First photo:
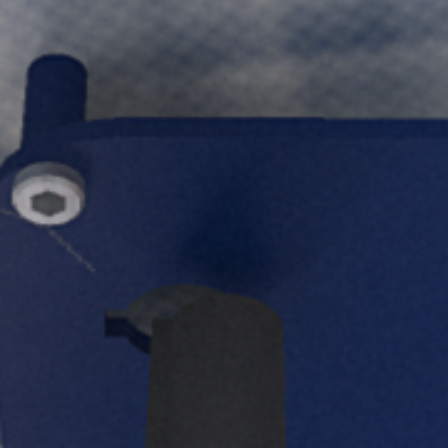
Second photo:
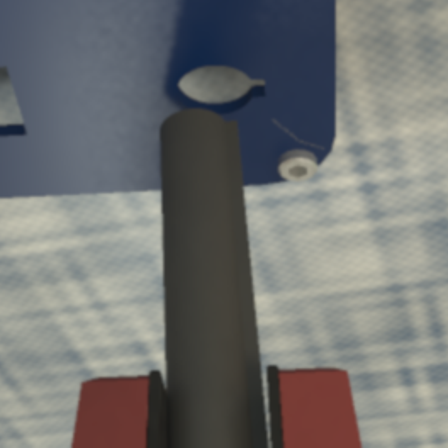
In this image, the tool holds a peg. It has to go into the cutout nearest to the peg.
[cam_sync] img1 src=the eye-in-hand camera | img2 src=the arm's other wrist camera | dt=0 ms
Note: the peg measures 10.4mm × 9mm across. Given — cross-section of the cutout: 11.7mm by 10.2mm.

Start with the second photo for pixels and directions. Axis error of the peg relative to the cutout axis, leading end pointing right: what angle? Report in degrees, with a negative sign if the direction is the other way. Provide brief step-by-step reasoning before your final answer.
Leading end at (193, 129)
30 mm back along its center line: (206, 361)
If it were straight, that would be at (193, 362)
The difference has a component of 12.5 px right
At about 9.2 px/mm, that's 12.5 / 9.2 = 1.4 mm
Its back end leans asin(1.4 / 30) = 3° that way, so its leading end points left
So: -3
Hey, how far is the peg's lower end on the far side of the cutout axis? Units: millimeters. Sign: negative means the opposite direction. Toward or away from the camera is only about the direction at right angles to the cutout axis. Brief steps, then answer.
The second photo: leading end at (193, 129), cutout at (215, 90)
The first photo: leading end at (227, 329), cutout at (184, 323)
Let g be the gap along the axis, d the offset away from the second photo's camera, and s the offset to the right in the second photo
s ≈ -3.0 mm
In the second photo it looks 5.0 mm out along the axis: 0.78 g + 0.62 d + 0.01 s = 5.0
In the first photo it looks 0.5 mm out along the axis: 0.8 g - 0.6 d - 0.06 s = 0.5
Solving: g = 3.3 mm, d = 3.9 mm
So: 3.9
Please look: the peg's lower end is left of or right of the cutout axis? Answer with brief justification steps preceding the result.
Leading end at (193, 129), cutout at (215, 90)
Gap along the axis ≈ 3.3 mm
Pushed straight in, it lands at (193, 109)
Its miss has a component of 22.7 px left
Scale that way ≈ 7.44 px/mm
Offset = 22.7 / 7.44 = 3.1 mm
So: Left
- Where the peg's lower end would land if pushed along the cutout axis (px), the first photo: (225, 295)
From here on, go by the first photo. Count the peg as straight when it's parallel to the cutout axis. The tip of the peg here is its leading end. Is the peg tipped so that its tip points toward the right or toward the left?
Its tip points toward the right.
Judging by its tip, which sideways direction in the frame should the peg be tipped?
Left
